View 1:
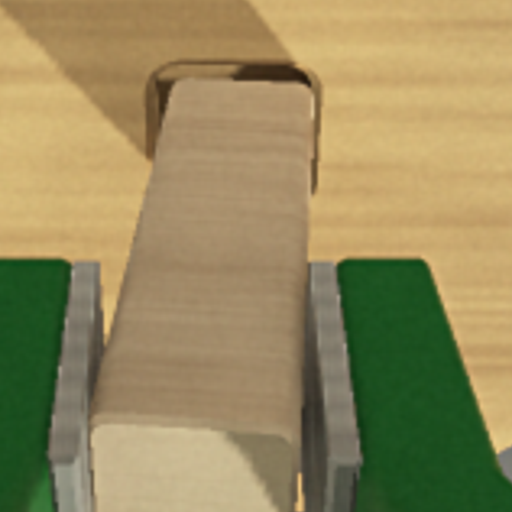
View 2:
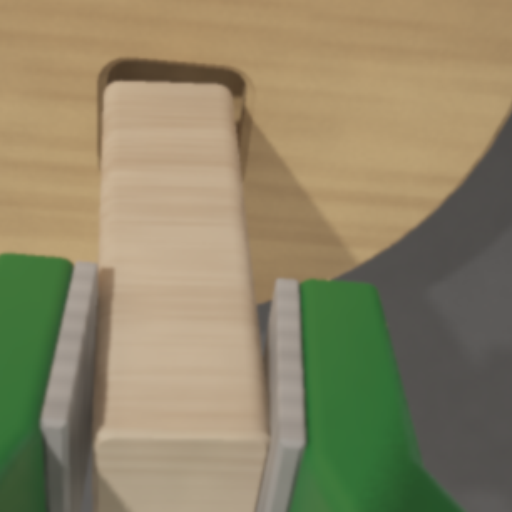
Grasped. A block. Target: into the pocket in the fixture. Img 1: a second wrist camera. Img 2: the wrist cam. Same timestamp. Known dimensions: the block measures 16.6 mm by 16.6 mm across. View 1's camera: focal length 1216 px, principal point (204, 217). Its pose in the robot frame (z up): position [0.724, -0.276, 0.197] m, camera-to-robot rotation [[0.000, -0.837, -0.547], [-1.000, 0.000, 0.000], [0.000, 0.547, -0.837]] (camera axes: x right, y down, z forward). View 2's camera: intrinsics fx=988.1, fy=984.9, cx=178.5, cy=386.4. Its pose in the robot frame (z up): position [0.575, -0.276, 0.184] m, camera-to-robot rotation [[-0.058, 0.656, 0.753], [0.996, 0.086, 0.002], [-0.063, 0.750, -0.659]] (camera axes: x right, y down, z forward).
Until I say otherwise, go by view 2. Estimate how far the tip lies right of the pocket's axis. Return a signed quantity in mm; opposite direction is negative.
-1

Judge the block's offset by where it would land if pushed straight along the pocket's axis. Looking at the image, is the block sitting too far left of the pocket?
Yes
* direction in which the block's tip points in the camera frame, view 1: [0.09, -0.54, 0.83]
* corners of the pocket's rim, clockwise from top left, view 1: (154, 69), (313, 69), (306, 204), (157, 204)
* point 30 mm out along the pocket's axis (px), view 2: (156, 281)
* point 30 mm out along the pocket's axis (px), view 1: (238, 289)
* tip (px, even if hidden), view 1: (241, 141)
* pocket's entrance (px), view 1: (232, 139)

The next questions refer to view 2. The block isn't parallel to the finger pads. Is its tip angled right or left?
left
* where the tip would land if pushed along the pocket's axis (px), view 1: (241, 137)
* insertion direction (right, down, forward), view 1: [0.00, -0.55, 0.84]
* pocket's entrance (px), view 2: (173, 130)
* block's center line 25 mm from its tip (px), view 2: (170, 259)
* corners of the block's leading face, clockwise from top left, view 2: (108, 82), (228, 86), (218, 183), (108, 180)
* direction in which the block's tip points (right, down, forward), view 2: [-0.03, -0.76, 0.65]
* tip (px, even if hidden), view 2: (165, 135)
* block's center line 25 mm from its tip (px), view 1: (224, 262)
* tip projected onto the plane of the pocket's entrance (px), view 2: (166, 131)
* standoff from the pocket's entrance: 1 mm

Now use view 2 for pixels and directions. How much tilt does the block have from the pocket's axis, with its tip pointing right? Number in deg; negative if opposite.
-5

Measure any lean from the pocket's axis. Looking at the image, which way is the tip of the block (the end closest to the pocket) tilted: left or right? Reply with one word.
left

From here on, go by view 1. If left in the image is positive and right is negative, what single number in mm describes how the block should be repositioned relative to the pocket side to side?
+1 mm

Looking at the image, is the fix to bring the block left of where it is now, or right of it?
The fix is to bring it left.
